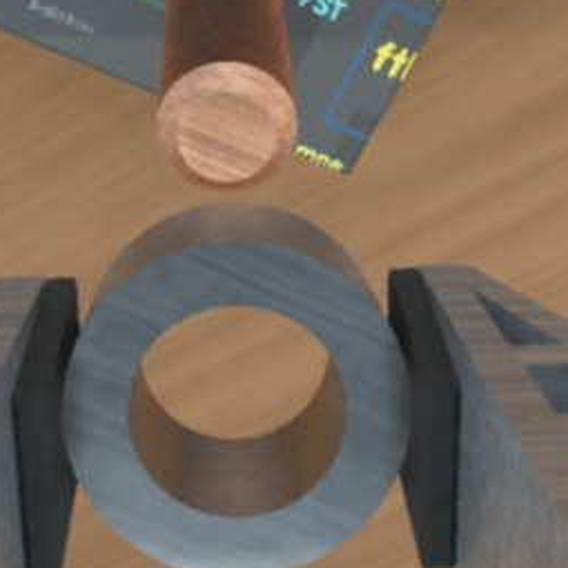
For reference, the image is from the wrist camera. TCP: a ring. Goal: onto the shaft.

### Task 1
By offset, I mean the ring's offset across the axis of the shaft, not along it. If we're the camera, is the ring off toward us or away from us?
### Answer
away from us
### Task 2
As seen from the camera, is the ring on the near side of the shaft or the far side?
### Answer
far
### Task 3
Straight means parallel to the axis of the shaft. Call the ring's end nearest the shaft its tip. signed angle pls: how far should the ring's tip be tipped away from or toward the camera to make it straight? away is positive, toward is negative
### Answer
-18.6°
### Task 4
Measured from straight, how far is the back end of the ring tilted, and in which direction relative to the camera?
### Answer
18.6°, toward the camera
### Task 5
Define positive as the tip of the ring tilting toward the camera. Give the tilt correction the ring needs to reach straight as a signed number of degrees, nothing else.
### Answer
18.6
